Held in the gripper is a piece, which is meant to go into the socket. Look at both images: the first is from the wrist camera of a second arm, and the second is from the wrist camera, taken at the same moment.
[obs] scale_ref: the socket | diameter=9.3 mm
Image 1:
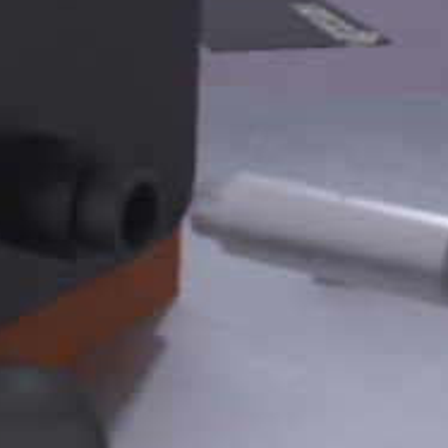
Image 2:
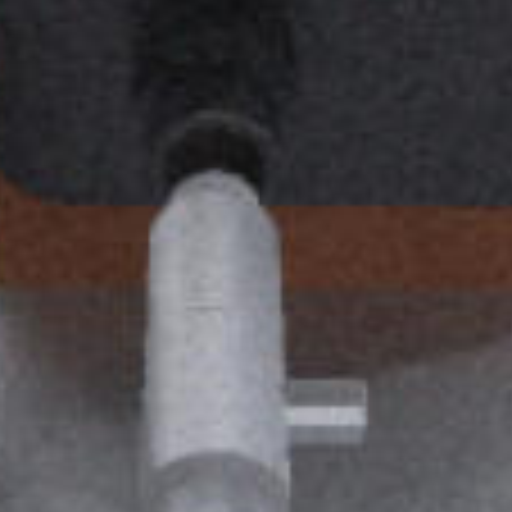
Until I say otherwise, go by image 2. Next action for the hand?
Move the piece 4 mm away from the camera. Then push it straight in.
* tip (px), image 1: [204, 205]
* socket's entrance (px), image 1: [140, 216]
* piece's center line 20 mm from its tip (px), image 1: [339, 236]
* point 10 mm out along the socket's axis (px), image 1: [202, 231]
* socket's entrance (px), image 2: [214, 171]
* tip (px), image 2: [214, 206]
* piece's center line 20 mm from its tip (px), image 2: [214, 358]
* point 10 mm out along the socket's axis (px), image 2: [214, 237]
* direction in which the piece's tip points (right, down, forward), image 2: [0.01, -0.60, 0.80]
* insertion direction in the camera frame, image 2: [0.01, -0.60, 0.80]
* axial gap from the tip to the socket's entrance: 10 mm
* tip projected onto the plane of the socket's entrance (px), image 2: [213, 139]
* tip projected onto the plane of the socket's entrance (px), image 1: [140, 191]
